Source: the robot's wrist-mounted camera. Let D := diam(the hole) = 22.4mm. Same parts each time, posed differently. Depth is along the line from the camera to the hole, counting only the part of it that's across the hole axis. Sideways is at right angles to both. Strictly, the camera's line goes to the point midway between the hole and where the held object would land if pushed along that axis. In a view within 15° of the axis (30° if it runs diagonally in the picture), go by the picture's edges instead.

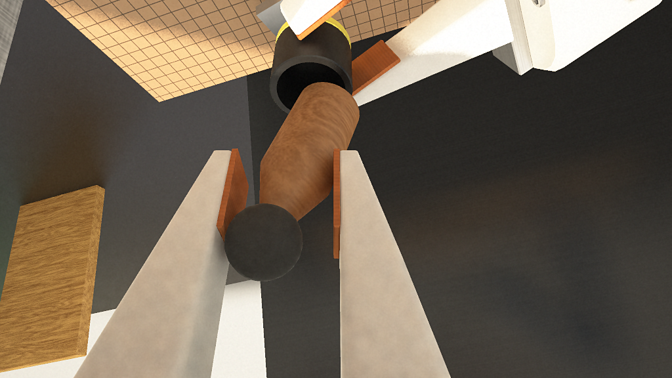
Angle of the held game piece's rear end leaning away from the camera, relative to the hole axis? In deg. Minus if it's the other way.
-4.2
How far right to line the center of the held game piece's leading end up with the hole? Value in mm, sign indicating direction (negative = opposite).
-6.0

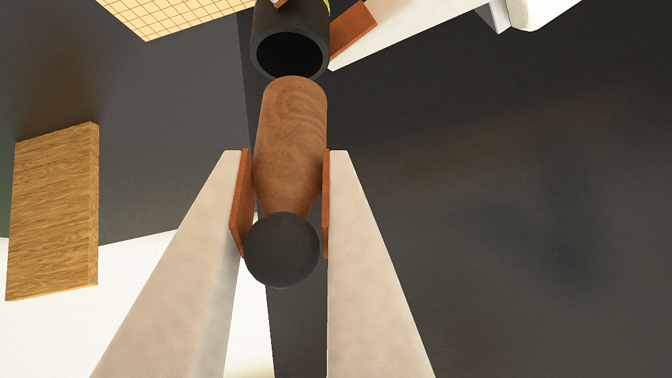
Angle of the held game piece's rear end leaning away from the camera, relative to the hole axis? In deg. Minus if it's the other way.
-9.9
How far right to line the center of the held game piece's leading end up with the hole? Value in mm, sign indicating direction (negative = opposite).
-2.4

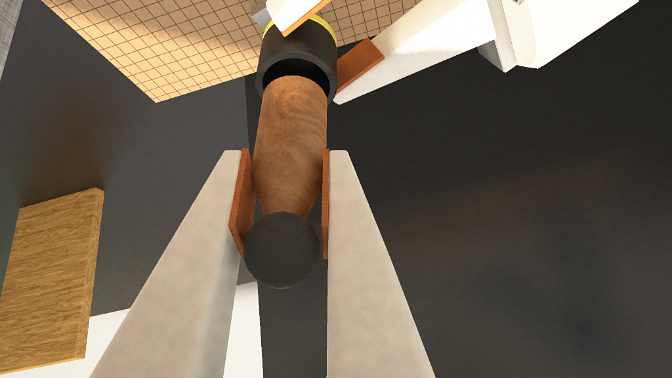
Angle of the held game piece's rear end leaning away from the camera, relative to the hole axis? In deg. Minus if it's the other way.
0.0
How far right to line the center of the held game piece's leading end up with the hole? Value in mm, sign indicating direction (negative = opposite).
0.0

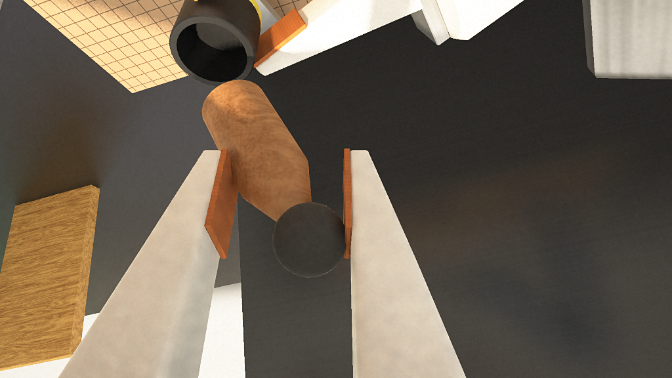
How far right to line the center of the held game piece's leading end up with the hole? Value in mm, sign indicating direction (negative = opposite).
-10.4

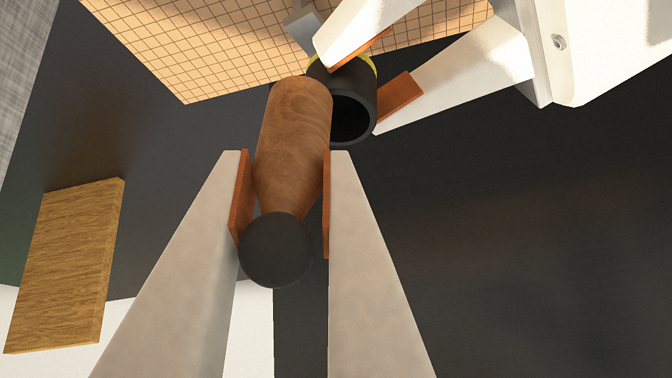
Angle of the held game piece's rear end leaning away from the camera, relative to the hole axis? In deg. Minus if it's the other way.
0.0
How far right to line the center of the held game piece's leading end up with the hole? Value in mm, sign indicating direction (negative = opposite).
12.7

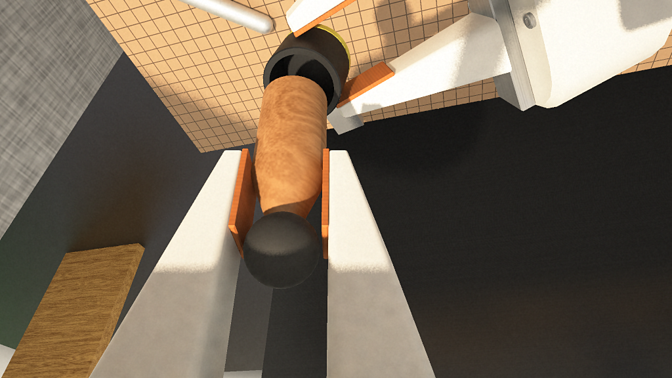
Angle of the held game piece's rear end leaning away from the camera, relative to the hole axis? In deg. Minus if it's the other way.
7.5
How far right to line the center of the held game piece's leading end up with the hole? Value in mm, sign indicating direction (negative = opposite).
-0.3

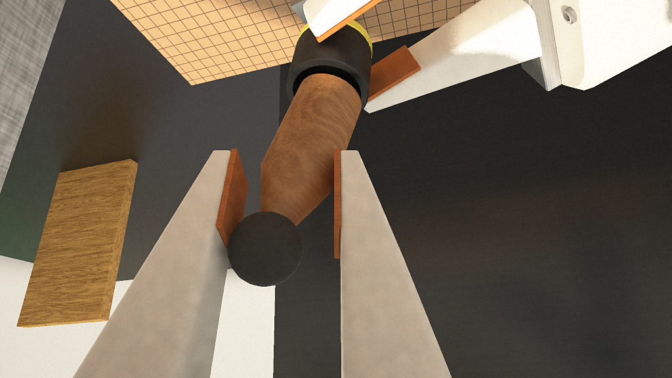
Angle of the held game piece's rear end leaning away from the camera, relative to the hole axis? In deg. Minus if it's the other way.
4.2
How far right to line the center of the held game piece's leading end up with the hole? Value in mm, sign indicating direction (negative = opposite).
-1.4
